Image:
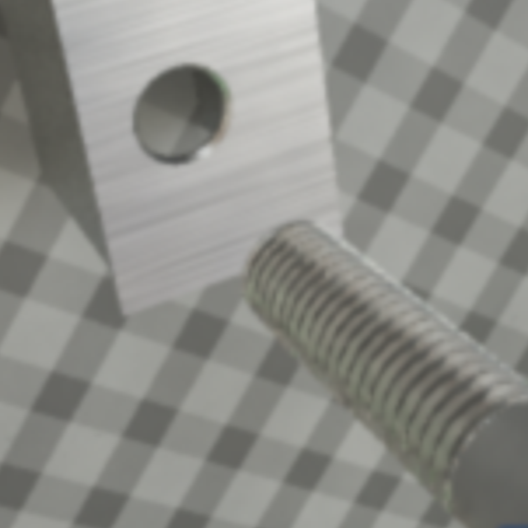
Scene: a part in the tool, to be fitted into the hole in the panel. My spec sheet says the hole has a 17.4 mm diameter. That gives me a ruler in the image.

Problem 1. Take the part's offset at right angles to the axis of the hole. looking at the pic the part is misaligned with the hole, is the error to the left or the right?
to the left

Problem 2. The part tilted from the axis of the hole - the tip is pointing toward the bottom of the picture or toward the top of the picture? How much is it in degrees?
down, 3 degrees

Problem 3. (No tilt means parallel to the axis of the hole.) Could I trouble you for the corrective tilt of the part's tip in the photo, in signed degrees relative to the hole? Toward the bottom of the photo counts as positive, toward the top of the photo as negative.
-3°

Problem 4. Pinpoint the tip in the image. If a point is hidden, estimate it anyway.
[291, 271]

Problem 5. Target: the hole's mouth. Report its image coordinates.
[183, 115]

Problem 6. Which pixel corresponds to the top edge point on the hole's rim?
[183, 69]

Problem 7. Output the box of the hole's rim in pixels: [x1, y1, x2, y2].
[138, 69, 227, 159]

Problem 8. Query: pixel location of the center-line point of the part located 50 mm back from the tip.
[503, 459]

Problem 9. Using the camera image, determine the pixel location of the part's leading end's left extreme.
[243, 281]

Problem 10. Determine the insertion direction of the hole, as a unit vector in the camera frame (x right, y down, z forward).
[-0.39, -0.37, 0.85]

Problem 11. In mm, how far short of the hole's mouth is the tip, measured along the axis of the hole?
59 mm

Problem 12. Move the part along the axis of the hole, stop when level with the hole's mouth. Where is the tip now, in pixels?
[144, 125]
